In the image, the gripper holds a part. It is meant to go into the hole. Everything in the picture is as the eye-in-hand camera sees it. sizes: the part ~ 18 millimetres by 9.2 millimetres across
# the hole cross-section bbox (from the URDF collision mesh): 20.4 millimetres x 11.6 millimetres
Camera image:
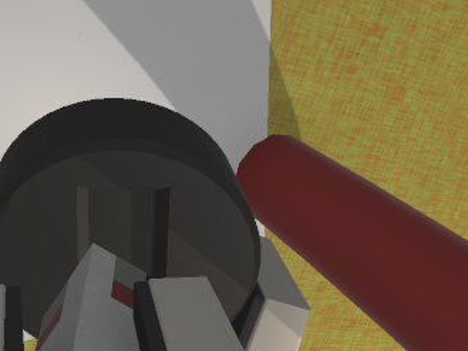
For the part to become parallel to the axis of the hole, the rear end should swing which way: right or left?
right

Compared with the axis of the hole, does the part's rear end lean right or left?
left
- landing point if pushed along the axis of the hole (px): x=91, y=248
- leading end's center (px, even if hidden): x=93, y=291
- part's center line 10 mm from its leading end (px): x=85, y=341

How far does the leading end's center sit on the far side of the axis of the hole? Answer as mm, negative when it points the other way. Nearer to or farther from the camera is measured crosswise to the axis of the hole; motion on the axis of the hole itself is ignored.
0

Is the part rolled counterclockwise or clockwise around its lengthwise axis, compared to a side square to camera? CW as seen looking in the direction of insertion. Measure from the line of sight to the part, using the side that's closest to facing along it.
clockwise
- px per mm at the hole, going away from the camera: 4.7
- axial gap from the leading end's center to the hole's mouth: 10 mm

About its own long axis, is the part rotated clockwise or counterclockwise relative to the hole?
clockwise

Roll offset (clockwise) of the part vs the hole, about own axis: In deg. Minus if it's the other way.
28
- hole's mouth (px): x=122, y=245

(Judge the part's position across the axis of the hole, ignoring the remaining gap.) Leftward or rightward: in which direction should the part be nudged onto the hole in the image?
Rightward

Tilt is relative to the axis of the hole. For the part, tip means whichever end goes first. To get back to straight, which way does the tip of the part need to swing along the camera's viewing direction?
Toward the camera
